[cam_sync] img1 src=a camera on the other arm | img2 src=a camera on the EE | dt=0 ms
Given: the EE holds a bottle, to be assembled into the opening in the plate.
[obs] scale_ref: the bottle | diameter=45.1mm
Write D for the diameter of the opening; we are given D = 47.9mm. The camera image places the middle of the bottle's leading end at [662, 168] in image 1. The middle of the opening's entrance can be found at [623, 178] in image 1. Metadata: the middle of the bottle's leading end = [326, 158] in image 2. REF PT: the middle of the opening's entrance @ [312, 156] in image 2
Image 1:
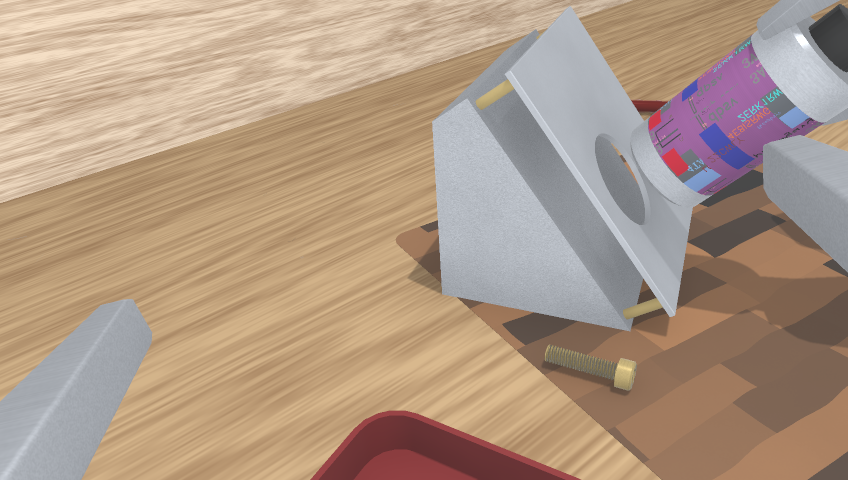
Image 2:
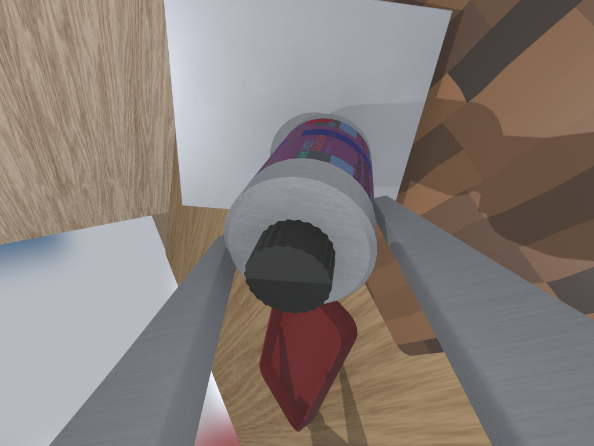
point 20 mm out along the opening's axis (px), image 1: [662, 159]
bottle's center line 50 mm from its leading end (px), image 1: [757, 100]
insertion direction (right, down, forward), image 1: [-0.71, 0.37, 0.60]
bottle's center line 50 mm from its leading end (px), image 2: [311, 203]
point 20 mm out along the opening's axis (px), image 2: [314, 168]
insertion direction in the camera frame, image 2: [-0.02, -0.49, 0.87]
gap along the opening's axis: 16.4 mm
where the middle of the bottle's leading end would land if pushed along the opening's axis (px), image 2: [322, 149]
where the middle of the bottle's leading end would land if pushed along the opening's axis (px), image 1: [630, 183]
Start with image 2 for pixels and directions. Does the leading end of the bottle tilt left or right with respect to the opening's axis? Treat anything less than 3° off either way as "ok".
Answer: right
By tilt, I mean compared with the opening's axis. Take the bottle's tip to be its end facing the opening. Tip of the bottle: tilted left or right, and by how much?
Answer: Right by 12°
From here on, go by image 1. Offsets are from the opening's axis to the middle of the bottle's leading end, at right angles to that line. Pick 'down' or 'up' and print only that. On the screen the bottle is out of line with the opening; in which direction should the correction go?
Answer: up
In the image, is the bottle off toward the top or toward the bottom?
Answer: Bottom
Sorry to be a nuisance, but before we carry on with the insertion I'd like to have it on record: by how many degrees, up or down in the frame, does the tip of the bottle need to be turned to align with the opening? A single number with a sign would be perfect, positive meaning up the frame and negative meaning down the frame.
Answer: +10°
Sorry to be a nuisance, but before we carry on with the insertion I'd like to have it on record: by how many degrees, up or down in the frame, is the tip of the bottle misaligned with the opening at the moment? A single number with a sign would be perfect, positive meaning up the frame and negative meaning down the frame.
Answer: -10°
